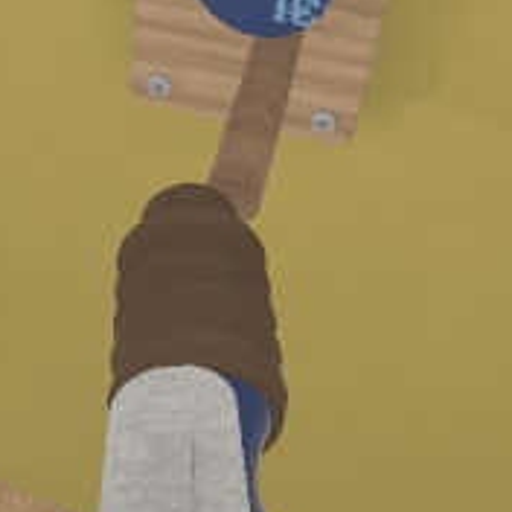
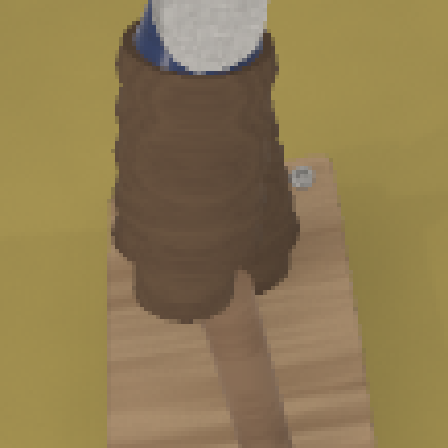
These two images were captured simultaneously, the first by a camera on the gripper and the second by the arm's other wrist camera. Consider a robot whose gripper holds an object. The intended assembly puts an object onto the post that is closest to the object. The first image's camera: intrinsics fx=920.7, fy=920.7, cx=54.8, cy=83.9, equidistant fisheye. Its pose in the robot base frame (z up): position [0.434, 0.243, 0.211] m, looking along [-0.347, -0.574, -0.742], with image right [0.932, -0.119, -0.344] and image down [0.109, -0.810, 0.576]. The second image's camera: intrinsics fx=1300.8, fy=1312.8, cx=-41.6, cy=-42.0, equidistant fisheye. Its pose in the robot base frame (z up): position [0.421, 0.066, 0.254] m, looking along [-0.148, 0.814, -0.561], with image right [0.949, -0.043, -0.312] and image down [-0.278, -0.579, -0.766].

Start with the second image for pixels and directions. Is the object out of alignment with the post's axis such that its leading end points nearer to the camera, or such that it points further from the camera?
nearer
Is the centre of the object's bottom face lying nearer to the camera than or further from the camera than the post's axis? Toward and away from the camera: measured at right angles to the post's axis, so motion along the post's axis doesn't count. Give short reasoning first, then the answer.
The second image: leading end at (183,290), post at (222,289)
The first image: leading end at (189,223), post at (230,201)
Let g be the gap along the axis, d the offset away from the second image's camera, and s the offset to the right in the second image
s ≈ -4.6 mm
In the second image it looks 1.2 mm out along the axis: 0.62 g + 0.78 d + 0.02 s = 1.2
In the first image it looks 4.0 mm out along the axis: 0.7 g - 0.69 d - 0.19 s = 4.0
Solving: g = 3.4 mm, d = -1.1 mm
Answer: nearer
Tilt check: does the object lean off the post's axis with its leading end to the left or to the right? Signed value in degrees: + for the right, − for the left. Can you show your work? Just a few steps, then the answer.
Leading end at (183,290)
20 mm back along its center line: (192,150)
If it were straight, that would be at (147,179)
The difference has a component of 52.2 px to the right
At about 9.22 px/mm, that's 52.2 / 9.22 = 5.7 mm
Its tail end leans asin(5.7 / 20) = 17° that way, so its leading end points to the left
Answer: -17
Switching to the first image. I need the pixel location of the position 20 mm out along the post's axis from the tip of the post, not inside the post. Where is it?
(191,324)
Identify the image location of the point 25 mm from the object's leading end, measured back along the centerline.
(196,362)
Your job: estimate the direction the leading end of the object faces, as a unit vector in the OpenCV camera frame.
[0.09, -0.44, 0.90]
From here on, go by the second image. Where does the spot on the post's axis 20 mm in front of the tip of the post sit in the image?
(191,180)
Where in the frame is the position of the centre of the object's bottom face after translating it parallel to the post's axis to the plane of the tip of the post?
(188,307)
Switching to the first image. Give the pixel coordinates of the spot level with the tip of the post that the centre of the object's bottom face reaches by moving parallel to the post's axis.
(195,204)
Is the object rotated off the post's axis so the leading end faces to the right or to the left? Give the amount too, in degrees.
left, 13 degrees
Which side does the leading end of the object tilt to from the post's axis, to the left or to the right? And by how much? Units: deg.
left, 13 degrees
